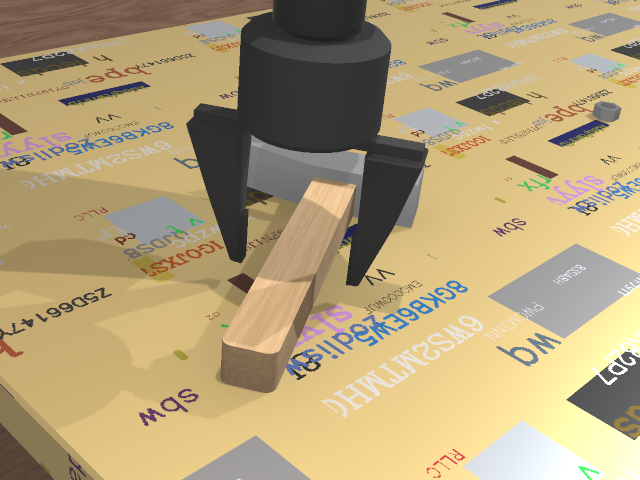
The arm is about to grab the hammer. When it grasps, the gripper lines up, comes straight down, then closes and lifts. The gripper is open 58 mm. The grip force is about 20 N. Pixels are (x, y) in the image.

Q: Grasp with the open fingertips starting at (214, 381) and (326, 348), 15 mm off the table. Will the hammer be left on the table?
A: Yes.
